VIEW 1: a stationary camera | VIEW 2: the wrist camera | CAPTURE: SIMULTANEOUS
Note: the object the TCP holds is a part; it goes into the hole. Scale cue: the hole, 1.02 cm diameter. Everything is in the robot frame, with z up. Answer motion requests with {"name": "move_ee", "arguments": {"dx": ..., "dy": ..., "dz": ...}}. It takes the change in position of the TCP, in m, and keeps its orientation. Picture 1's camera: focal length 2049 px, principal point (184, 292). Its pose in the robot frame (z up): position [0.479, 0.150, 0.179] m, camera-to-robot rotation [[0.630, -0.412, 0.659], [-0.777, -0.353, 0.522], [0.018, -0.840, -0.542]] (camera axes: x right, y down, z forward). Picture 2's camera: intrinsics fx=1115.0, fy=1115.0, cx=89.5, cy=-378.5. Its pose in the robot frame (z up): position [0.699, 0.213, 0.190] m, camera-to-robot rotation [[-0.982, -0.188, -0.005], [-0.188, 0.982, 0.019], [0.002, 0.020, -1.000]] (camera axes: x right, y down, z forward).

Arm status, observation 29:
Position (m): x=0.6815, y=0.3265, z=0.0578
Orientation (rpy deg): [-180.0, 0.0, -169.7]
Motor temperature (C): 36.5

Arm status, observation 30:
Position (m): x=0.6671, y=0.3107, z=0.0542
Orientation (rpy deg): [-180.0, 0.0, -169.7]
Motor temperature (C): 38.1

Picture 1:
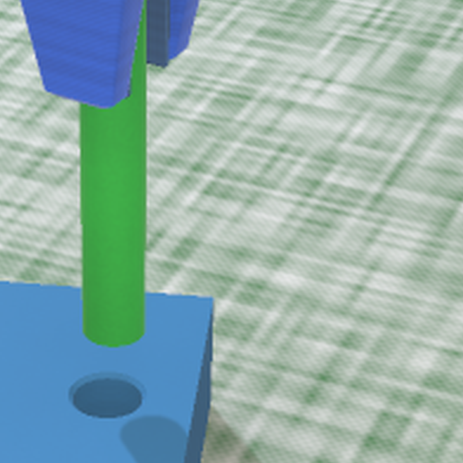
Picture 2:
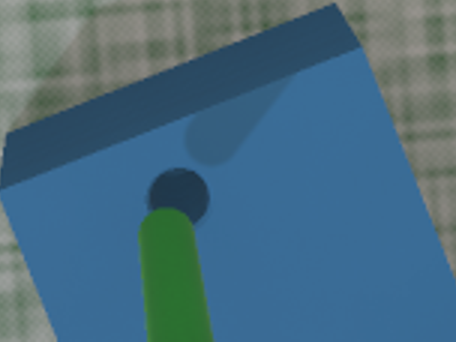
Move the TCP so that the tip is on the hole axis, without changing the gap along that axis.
{"name": "move_ee", "arguments": {"dx": -0.0028, "dy": -0.0012, "dz": 0.0000}}
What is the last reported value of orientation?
[-180.0, 0.0, -169.7]
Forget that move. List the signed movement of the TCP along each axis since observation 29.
x=-0.0144, y=-0.0158, z=-0.0036
